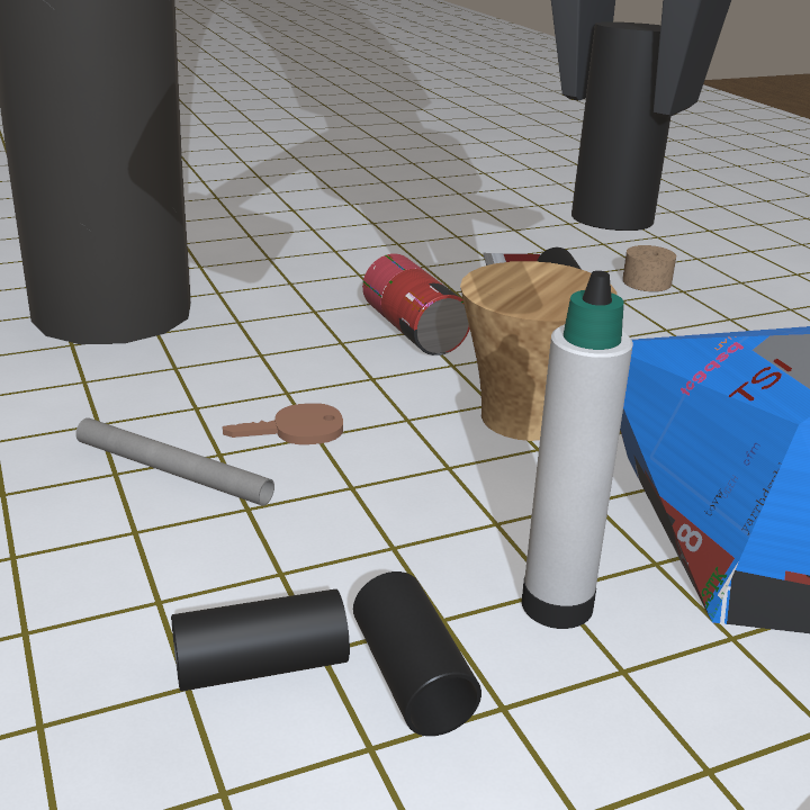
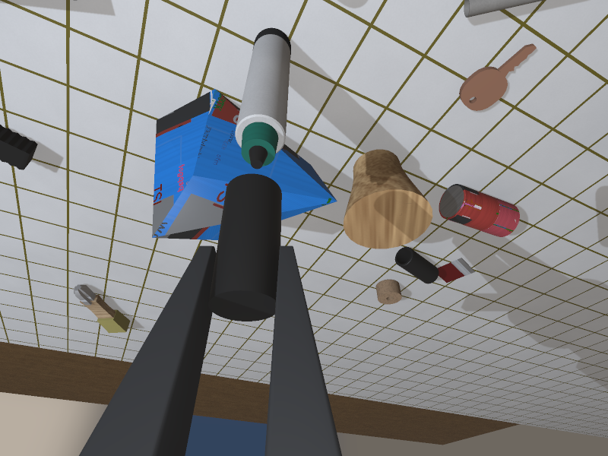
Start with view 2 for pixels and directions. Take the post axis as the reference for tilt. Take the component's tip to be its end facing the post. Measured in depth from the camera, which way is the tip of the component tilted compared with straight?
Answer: Toward the camera

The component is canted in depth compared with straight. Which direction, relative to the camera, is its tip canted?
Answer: Toward the camera

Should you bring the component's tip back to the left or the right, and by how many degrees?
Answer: The right, 1.9°

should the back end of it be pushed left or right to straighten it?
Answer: left

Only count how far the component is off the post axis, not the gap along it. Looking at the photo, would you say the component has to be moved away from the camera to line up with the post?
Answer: No
